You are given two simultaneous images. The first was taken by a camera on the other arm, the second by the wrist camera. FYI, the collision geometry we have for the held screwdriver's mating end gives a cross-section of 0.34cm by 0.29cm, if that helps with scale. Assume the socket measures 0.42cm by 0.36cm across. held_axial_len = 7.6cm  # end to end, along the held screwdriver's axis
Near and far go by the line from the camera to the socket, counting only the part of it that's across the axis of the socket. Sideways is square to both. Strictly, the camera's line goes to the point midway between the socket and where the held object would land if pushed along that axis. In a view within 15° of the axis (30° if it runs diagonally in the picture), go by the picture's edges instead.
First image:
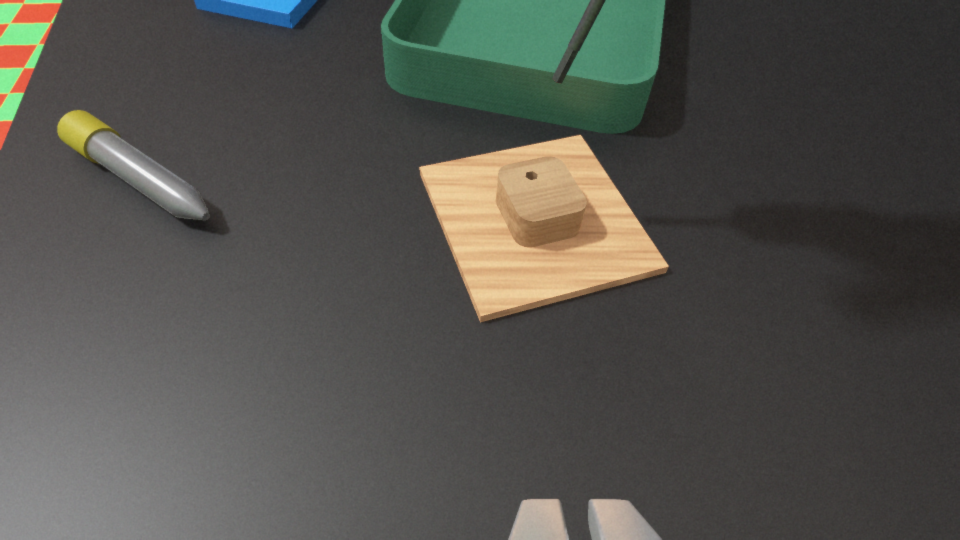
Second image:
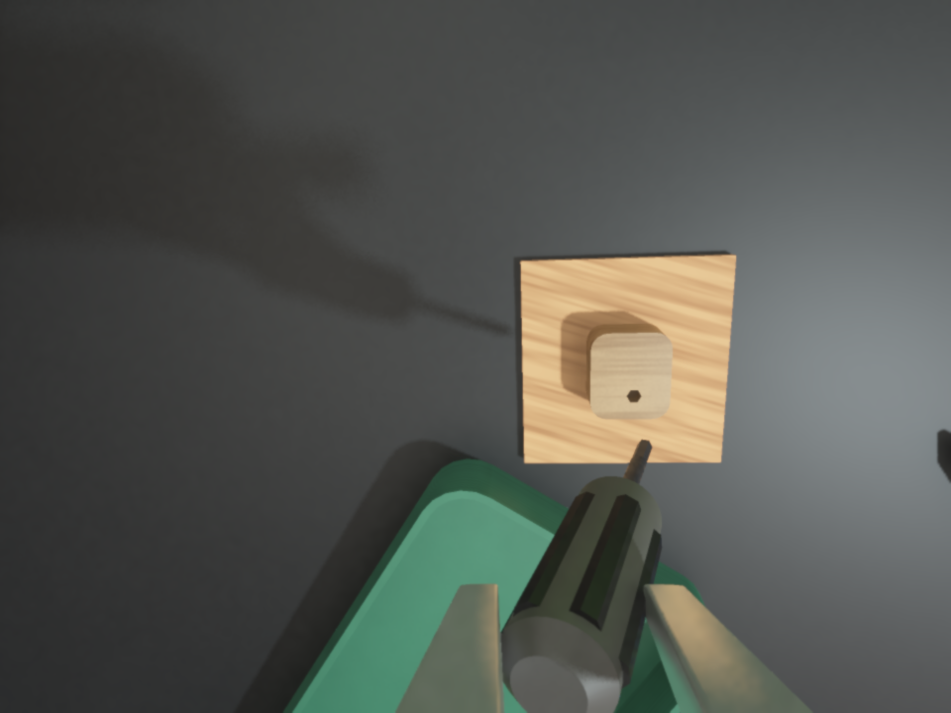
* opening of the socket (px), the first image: x=531, y=175
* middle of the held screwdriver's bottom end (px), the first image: x=557, y=80
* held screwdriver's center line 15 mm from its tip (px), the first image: x=582, y=29
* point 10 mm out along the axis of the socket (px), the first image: x=535, y=151
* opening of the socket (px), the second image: x=634, y=396
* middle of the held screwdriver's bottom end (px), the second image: x=645, y=445
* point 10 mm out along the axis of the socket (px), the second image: x=640, y=408
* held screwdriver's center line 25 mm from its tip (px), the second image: x=625, y=494
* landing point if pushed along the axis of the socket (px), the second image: x=621, y=396
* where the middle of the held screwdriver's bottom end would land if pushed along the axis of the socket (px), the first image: x=541, y=173
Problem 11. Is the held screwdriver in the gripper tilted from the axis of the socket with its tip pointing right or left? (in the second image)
right
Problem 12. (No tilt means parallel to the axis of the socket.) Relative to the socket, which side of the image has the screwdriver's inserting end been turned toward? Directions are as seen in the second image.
Right
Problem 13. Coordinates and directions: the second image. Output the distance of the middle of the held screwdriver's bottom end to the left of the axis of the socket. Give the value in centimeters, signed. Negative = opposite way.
0.31
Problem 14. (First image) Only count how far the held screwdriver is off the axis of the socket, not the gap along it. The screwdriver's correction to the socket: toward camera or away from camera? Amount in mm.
Toward camera, 1.8 mm.
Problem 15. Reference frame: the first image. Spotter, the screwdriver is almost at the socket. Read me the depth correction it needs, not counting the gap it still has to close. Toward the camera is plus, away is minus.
+1.8 mm
